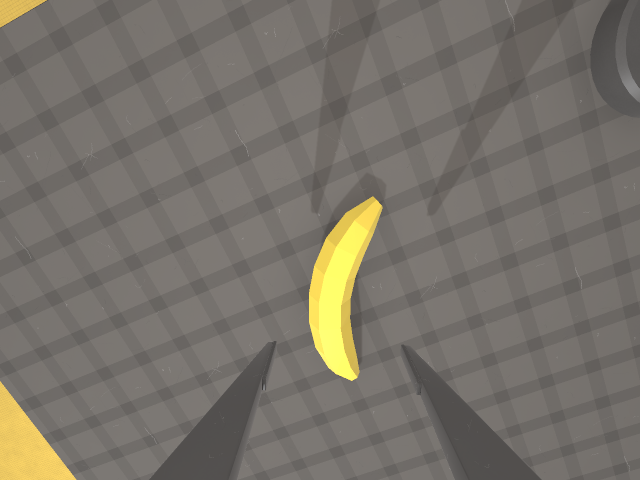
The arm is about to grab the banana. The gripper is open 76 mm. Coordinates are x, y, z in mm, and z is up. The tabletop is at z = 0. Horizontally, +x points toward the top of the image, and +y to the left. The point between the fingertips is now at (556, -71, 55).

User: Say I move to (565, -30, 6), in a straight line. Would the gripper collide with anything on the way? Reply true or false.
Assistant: true
